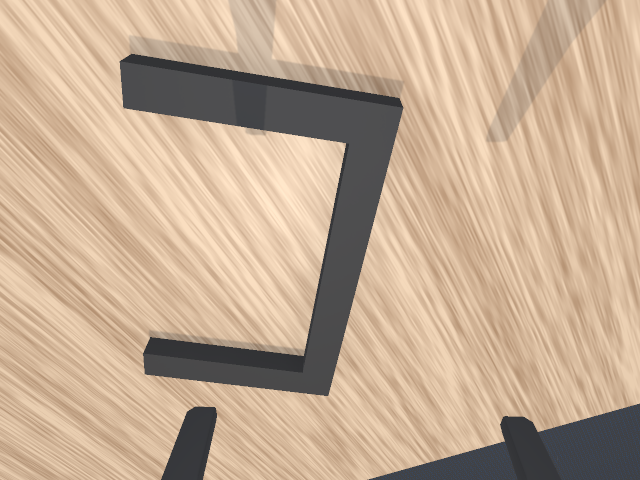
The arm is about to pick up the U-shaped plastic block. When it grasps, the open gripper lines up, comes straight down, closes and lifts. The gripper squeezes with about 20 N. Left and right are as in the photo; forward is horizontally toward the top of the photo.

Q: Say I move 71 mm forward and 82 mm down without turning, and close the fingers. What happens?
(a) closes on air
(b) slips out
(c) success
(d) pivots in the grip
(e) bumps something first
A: a

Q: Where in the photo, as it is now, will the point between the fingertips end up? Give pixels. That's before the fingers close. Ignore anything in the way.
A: (356, 52)

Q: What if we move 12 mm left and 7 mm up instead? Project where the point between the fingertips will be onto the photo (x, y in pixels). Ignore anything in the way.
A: (312, 441)
